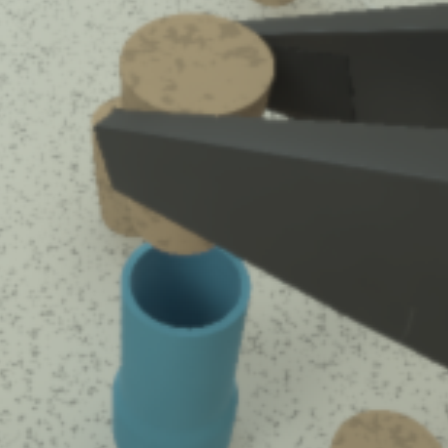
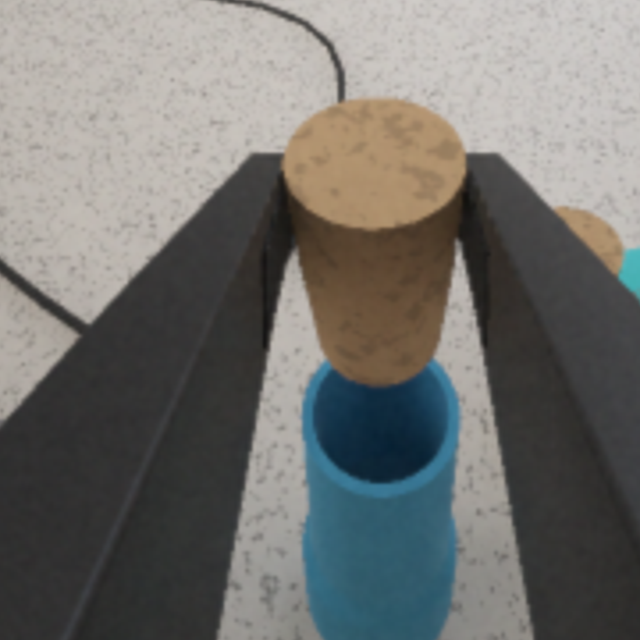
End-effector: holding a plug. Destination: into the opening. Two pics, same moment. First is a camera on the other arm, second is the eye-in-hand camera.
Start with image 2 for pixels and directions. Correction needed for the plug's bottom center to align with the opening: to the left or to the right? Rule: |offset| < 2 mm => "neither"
neither
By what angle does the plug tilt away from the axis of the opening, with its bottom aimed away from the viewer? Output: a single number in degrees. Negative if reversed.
1
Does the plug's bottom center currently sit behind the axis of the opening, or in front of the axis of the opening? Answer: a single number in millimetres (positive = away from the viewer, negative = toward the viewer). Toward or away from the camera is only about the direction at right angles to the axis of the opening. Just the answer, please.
2
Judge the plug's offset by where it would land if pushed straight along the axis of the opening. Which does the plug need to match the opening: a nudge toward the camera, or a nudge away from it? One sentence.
It needs a nudge toward the camera.
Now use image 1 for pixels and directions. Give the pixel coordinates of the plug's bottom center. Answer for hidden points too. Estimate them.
[182, 213]
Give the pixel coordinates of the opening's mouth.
[185, 282]
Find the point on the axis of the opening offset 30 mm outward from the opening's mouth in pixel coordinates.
[193, 198]
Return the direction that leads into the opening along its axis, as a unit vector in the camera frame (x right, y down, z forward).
[-0.01, 0.62, 0.78]
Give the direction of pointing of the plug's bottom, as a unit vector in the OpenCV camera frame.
[-0.01, 0.60, 0.80]
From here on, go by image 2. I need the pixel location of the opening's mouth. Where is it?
[380, 410]
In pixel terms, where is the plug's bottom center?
[379, 325]
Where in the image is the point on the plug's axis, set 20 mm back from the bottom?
[377, 254]
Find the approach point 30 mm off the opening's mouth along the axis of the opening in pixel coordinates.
[381, 314]
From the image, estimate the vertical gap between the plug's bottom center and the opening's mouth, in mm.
24 mm
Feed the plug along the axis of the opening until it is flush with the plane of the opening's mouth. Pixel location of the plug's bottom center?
[378, 398]
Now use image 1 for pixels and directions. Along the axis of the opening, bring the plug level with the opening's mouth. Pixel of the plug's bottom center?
[177, 278]
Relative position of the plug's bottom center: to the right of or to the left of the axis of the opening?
left
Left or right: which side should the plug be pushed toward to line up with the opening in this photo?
right
